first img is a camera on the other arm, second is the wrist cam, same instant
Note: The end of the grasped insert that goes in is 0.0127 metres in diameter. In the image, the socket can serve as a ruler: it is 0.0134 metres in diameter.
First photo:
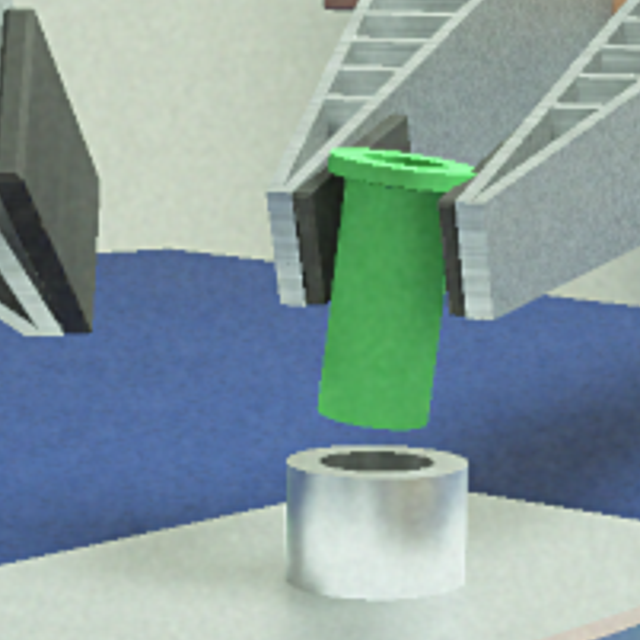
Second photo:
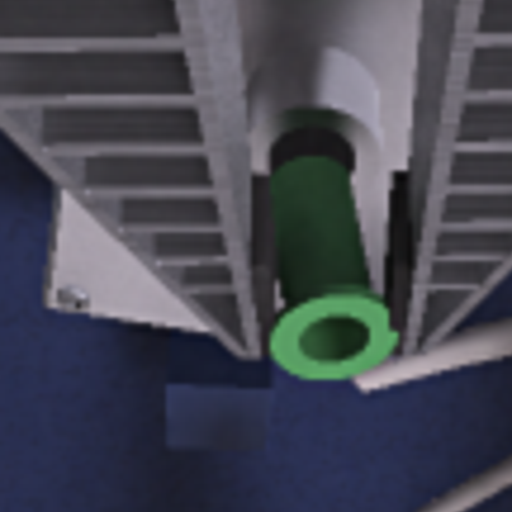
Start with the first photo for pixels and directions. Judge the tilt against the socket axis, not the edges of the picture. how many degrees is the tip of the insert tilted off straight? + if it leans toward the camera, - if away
-2.9°
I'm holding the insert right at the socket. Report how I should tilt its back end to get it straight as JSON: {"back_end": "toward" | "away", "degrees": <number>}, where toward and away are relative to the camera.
{"back_end": "away", "degrees": 2.9}
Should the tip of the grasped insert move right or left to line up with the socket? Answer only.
right
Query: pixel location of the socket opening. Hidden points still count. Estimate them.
[377, 461]
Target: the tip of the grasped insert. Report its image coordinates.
[372, 415]
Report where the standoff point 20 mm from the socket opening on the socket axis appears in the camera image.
[380, 287]
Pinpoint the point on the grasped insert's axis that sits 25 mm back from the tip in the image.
[400, 198]
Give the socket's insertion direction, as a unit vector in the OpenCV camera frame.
[-0.03, 0.99, 0.17]
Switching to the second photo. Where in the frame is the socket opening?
[311, 161]
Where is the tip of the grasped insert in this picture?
[309, 189]
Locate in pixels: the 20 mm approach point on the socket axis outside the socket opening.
[311, 258]
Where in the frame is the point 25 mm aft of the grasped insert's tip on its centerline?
[330, 316]
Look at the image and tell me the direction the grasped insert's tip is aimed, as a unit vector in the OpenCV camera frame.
[-0.12, -0.79, 0.60]
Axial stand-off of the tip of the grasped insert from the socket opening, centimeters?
0.53 cm
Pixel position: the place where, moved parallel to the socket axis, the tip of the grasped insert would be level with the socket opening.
[309, 164]
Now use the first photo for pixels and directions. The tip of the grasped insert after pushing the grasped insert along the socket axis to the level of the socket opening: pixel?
[371, 462]
